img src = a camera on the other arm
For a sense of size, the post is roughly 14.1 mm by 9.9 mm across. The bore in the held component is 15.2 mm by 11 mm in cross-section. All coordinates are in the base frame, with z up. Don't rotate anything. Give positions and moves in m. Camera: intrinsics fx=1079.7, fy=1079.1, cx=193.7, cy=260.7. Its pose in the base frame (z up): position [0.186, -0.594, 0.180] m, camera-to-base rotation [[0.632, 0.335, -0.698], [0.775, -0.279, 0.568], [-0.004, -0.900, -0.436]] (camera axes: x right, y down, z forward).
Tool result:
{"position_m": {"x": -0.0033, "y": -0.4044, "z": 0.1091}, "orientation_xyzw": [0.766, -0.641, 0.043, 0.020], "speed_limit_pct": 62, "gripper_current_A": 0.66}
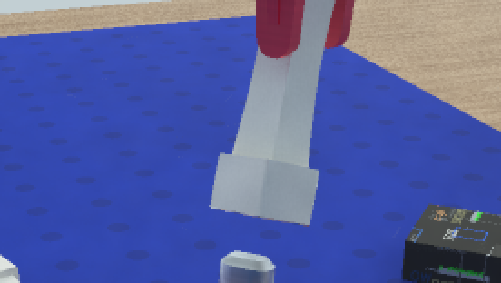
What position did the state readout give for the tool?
{"x": -0.0033, "y": -0.4044, "z": 0.1091}
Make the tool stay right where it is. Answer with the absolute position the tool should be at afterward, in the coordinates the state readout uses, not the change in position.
{"x": -0.0033, "y": -0.4044, "z": 0.1091}
